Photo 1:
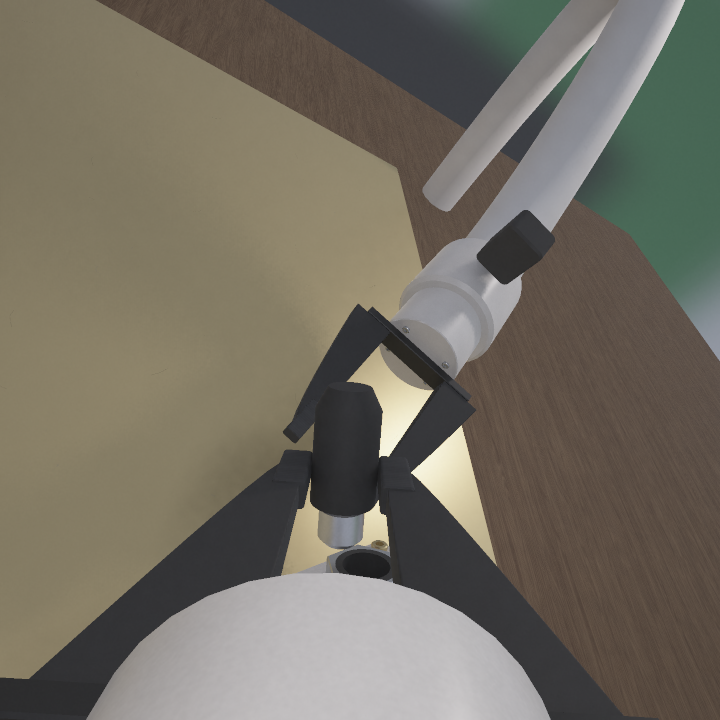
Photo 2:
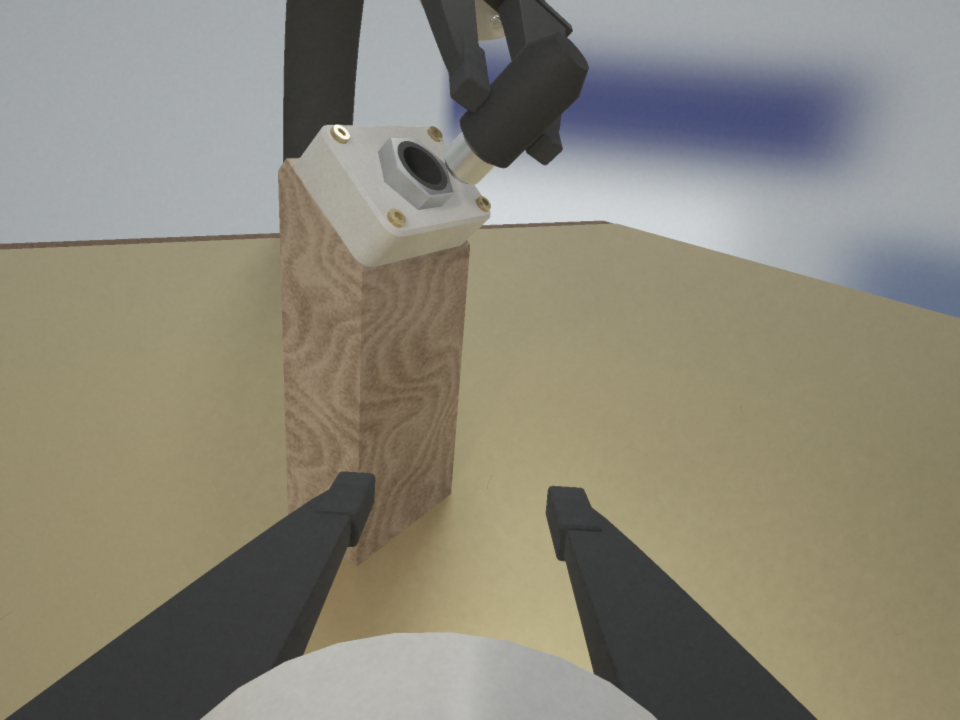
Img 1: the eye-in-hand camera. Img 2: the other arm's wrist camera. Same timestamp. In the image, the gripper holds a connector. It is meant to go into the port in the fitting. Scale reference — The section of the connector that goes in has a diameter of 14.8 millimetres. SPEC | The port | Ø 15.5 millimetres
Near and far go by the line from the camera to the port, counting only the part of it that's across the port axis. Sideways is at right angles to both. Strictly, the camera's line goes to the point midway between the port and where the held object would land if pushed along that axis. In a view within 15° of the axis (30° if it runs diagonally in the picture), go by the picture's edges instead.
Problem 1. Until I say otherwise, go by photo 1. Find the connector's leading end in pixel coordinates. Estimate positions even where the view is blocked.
[339, 541]

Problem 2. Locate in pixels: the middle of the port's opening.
[366, 565]

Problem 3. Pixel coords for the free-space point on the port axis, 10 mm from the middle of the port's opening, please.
[369, 536]

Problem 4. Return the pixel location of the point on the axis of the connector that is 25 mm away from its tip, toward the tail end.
[344, 468]

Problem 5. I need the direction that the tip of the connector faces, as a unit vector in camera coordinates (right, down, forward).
[-0.07, 0.98, 0.17]

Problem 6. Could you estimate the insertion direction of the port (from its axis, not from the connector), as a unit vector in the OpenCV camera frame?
[-0.08, 0.98, 0.16]

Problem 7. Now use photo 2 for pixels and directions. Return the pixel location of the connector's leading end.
[457, 171]

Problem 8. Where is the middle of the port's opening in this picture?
[422, 165]

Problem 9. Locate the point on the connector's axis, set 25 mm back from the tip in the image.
[509, 116]

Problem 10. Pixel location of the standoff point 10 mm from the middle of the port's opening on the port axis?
[441, 144]

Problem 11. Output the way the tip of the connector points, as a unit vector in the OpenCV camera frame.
[-0.65, 0.50, 0.57]

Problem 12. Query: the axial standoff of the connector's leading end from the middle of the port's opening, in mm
6

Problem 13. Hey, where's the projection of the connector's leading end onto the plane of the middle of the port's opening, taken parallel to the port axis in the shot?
[445, 183]

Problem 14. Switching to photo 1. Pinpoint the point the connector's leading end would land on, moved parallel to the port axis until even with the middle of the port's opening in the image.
[338, 559]

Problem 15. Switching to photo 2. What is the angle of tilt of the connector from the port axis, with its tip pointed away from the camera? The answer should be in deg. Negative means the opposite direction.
-1

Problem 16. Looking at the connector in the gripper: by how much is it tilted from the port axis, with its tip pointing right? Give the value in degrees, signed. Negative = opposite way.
0

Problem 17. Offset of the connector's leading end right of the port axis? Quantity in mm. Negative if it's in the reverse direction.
9
